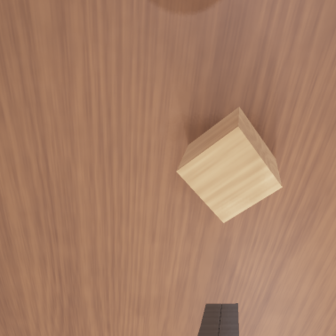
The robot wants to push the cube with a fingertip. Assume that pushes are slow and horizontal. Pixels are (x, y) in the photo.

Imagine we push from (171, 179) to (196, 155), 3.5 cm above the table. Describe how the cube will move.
It slides, and turns clockwise by about 25° (seen from above).
